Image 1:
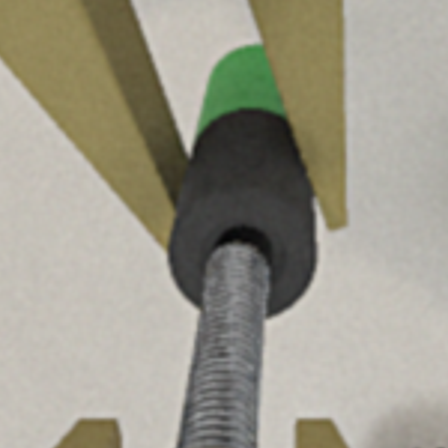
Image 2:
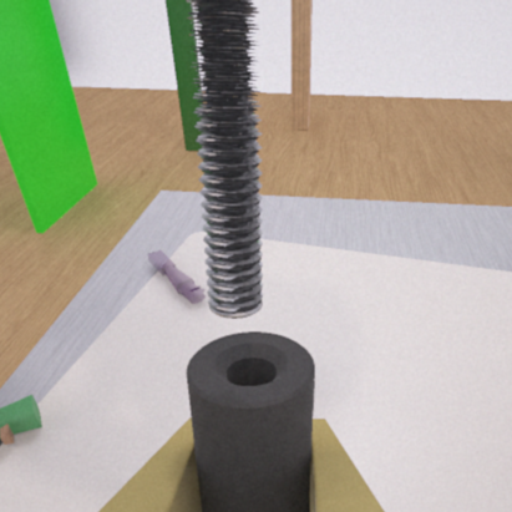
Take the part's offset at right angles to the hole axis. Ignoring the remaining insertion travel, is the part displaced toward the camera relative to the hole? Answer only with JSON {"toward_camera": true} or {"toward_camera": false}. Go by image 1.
{"toward_camera": true}

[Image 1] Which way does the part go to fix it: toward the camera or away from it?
Away from the camera, 3.6 mm.
